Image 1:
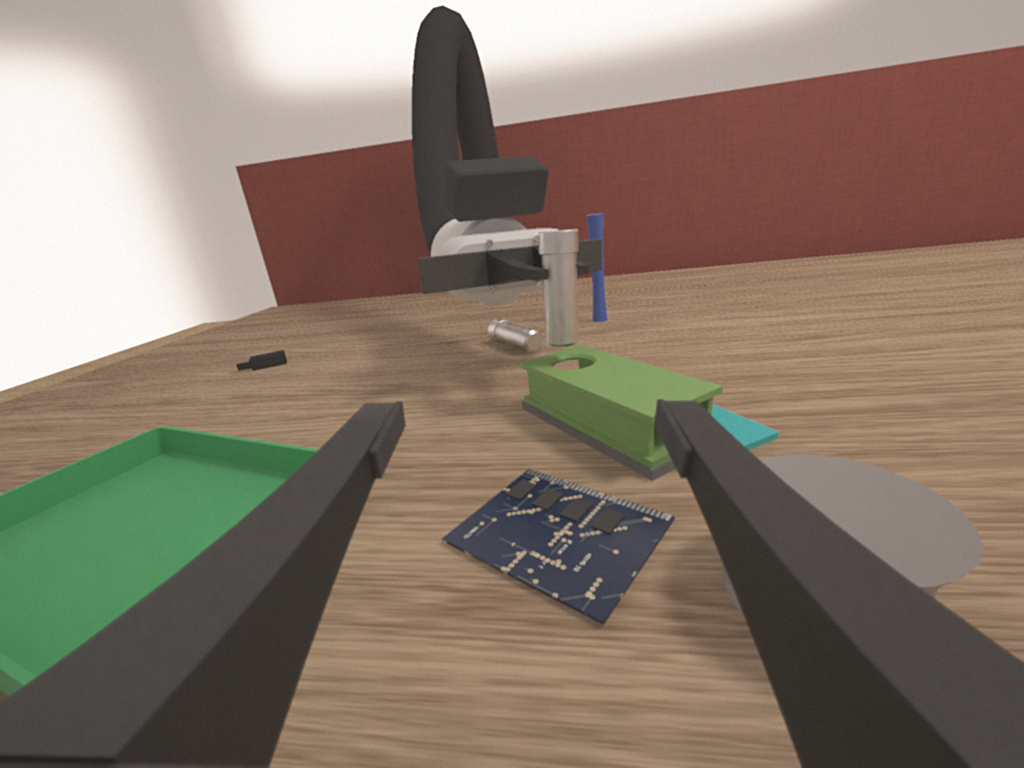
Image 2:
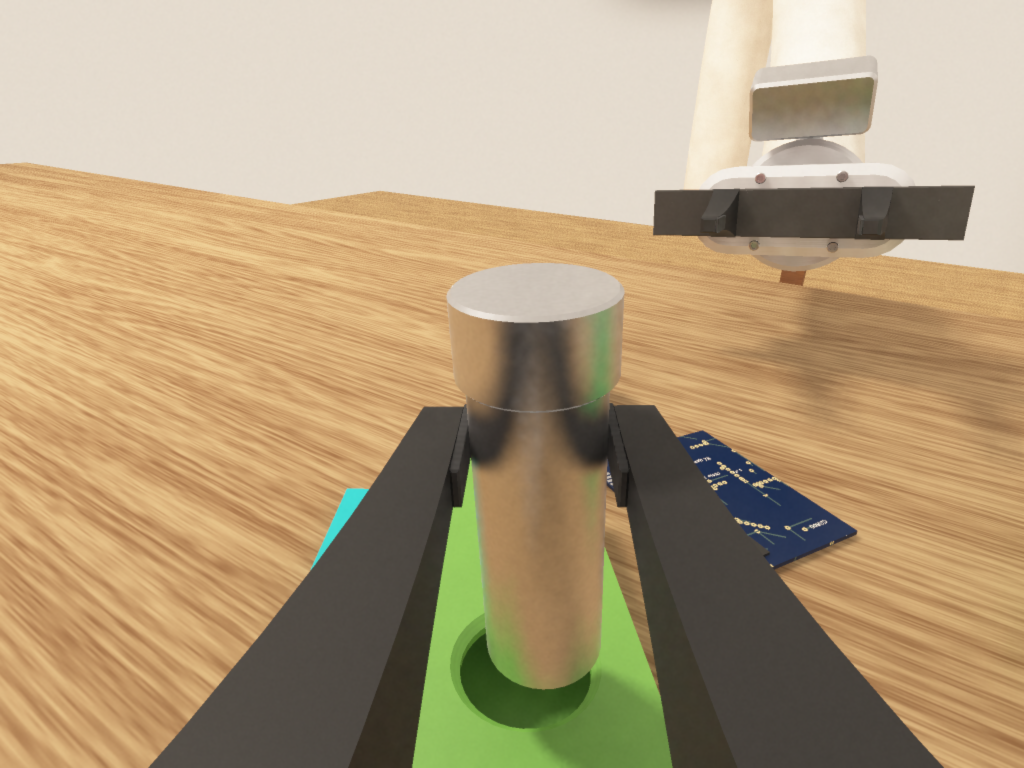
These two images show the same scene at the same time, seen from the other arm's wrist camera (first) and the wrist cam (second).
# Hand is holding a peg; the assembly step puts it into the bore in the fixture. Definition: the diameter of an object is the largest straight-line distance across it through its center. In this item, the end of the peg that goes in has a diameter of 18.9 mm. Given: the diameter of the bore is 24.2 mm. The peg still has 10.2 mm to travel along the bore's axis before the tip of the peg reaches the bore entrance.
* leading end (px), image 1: (562, 343)
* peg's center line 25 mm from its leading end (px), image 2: (541, 530)
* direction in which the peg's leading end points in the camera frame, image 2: [0.04, 0.89, 0.45]
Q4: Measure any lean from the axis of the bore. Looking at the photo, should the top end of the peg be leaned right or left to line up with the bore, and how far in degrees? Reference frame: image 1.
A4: Left, 2°
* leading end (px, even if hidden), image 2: (544, 646)
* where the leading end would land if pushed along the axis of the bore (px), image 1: (563, 360)
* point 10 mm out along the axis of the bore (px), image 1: (571, 345)
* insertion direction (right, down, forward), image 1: [0.11, 0.93, 0.36]
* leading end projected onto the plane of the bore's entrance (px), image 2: (541, 688)
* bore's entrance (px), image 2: (525, 660)
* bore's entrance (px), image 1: (572, 361)
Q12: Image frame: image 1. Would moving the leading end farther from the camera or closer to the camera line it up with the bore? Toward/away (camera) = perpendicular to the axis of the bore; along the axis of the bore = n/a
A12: closer
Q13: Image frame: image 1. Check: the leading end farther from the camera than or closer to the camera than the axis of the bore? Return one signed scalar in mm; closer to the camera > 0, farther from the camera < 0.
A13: -4
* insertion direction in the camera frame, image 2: [-0.02, 0.90, 0.43]
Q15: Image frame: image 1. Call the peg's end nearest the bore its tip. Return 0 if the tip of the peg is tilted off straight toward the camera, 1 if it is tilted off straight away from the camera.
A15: 0
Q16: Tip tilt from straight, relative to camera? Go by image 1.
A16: 3° toward the camera.
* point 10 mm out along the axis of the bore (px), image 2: (527, 620)
